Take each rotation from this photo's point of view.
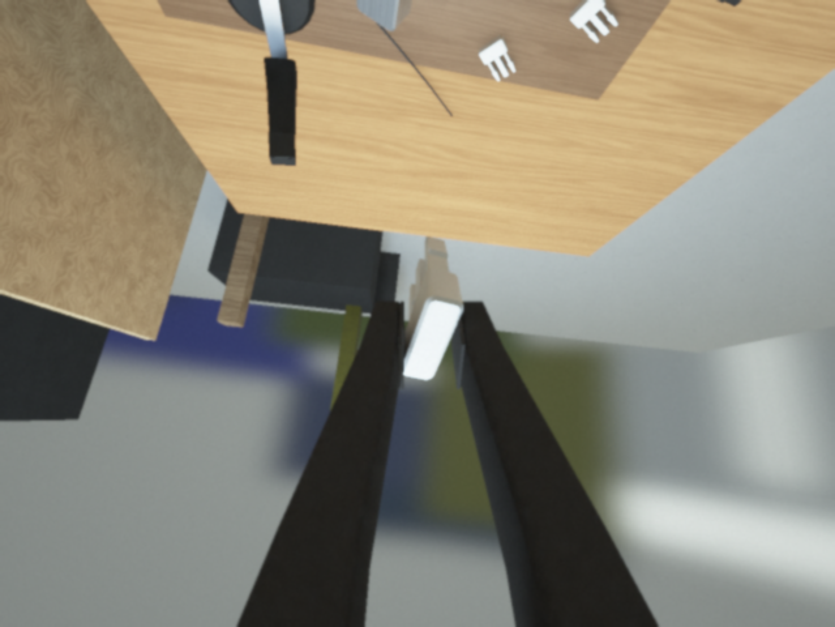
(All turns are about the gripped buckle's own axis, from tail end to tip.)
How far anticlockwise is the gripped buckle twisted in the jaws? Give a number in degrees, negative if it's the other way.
-16
